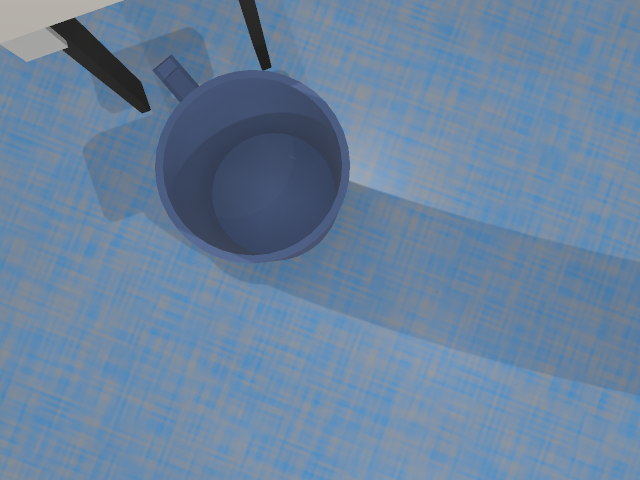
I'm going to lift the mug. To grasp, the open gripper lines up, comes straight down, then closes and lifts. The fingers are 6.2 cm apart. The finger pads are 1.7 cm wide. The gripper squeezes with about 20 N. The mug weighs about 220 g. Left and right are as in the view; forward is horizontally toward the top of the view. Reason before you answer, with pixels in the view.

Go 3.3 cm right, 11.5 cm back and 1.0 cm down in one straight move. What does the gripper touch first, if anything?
Path of the gripper's tip: (201, 76) to (265, 293)
Height above the table: 4.8 cm to 3.8 cm
After 1.8 cm, a finger hits the mug at (262, 71).
Answer: The mug
